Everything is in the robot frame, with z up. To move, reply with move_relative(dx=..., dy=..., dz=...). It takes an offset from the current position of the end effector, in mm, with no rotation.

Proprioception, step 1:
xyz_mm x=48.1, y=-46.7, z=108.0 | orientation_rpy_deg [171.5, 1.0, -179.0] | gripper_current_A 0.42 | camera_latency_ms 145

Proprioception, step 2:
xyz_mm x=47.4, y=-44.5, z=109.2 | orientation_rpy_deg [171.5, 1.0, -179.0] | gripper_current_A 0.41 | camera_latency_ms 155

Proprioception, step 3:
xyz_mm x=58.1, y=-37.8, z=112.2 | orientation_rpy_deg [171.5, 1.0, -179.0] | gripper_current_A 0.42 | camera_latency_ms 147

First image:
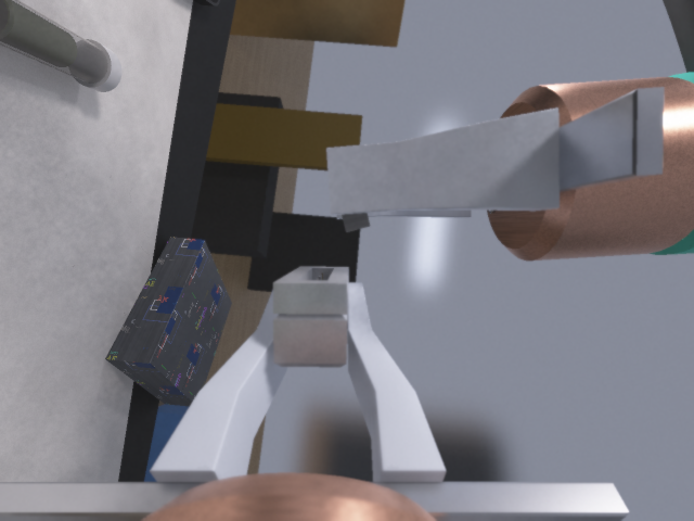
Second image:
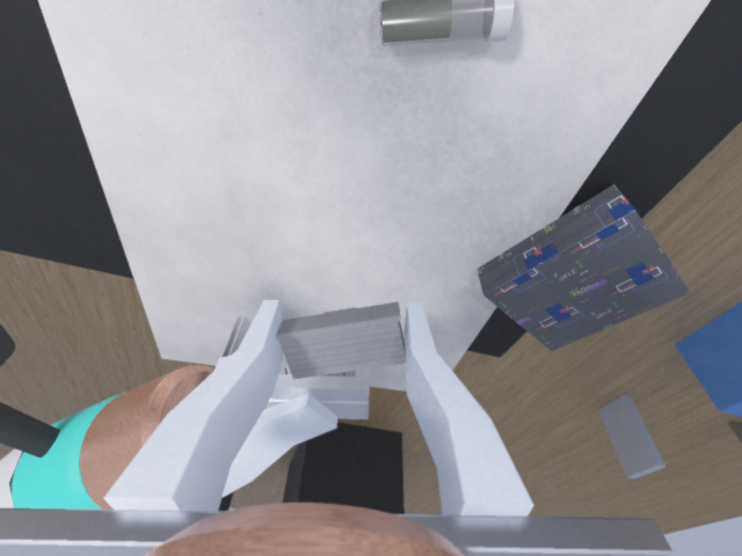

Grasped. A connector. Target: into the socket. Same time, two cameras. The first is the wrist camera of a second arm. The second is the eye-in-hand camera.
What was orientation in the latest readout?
[171.5, 1.0, -179.0]
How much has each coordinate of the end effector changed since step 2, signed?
x=10.7, y=6.7, z=3.0
